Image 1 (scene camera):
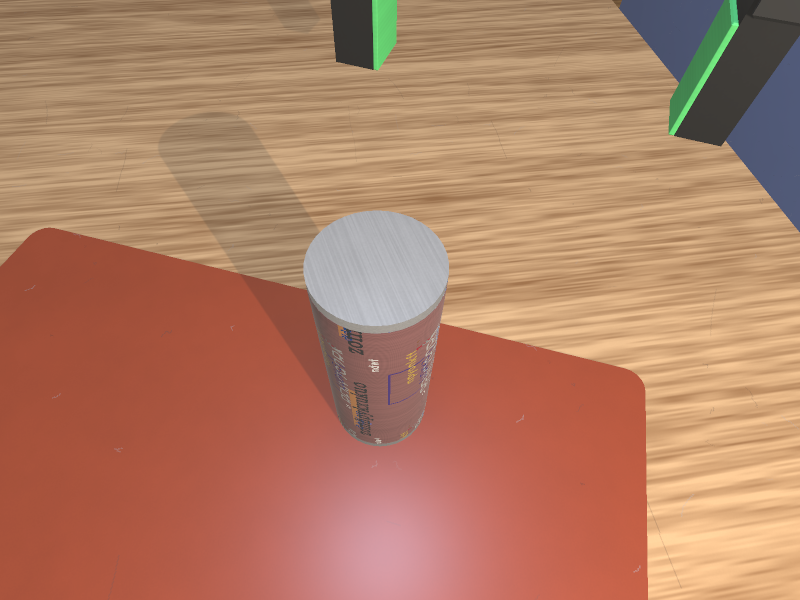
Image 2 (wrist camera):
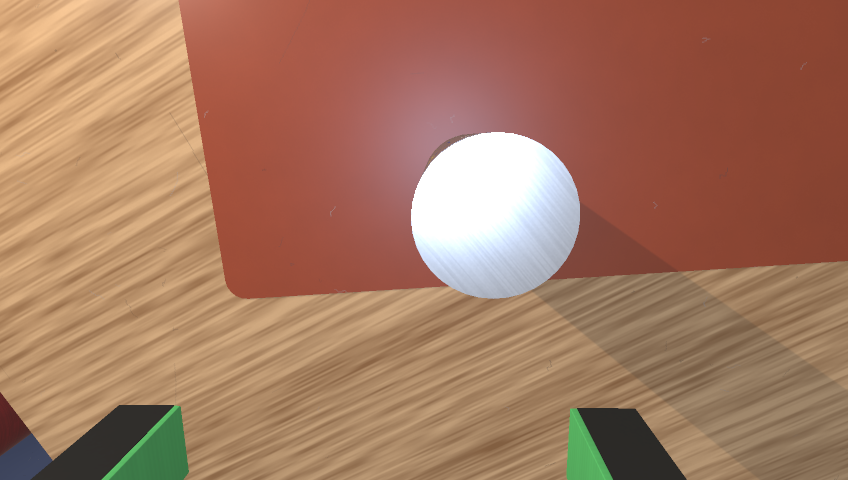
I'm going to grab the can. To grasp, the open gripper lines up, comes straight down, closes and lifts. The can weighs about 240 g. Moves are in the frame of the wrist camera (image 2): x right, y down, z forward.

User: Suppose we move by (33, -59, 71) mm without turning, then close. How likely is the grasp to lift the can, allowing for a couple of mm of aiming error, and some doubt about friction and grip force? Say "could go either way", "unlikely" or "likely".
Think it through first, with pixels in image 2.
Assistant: Open fingertips: (365, 205) and (600, 203)
Their height above the table: 104 mm
Way in: clear.
The fingers overlap it by 30 mm from their tips.
Width at the pads: 52 mm
Once gripped, the pads press on it head-on.
Weight: about 240 g
Center of mass: (478, 193), 1 mm horizontally from the middle of where it's gripped
The pads can hold that.
Answer: likely
